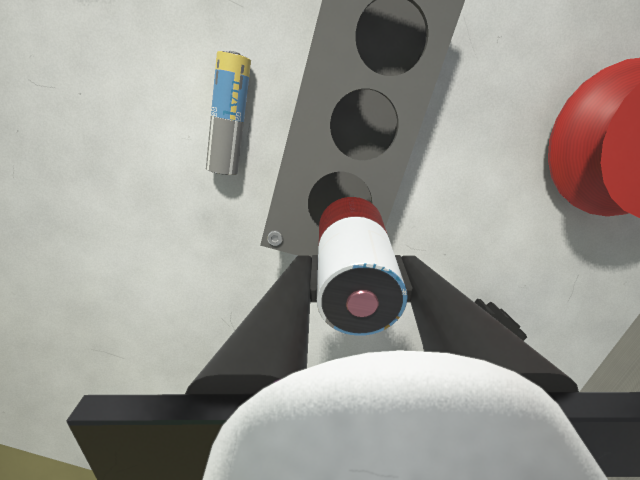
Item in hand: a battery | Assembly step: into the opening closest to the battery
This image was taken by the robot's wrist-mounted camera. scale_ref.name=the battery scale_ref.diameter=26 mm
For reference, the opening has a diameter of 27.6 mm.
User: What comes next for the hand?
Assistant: Tilt the battery's back end 11° up in the image, pivoting on its tip. Shift the battery 4.0 mm left and 7.5 mm up in the image. Then push it straight in.

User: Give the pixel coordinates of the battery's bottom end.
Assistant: [350, 226]

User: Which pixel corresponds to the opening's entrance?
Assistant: [340, 204]

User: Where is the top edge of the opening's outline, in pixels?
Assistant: [340, 171]

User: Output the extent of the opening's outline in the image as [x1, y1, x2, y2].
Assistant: [308, 171, 372, 235]

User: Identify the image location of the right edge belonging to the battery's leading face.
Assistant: [382, 226]

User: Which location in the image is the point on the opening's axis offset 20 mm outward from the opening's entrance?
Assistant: [343, 214]

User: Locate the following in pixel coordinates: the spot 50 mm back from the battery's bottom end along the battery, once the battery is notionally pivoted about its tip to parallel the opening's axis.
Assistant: [367, 272]

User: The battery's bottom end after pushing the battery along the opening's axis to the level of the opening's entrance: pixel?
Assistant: [349, 221]
